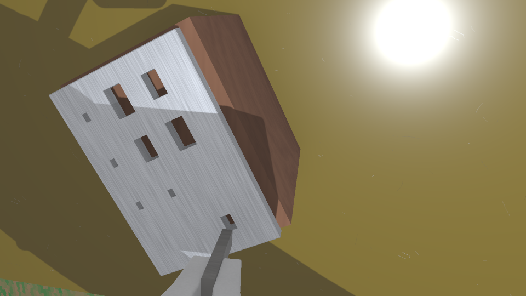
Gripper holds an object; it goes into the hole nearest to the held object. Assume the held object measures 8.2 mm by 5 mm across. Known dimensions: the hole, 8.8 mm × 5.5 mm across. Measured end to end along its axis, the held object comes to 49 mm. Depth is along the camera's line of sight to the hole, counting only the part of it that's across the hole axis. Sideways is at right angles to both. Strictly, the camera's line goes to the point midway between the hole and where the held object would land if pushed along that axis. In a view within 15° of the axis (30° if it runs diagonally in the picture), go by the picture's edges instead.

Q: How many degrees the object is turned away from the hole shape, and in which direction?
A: 28° clockwise
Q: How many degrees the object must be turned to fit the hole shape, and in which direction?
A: 28° counterclockwise
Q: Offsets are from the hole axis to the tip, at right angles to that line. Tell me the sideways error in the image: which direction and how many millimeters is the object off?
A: Right, 2.0 mm
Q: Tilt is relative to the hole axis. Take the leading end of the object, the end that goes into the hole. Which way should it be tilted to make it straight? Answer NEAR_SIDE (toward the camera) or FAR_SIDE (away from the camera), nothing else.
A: NEAR_SIDE
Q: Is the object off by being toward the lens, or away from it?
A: Away from the lens, 4.6 mm.
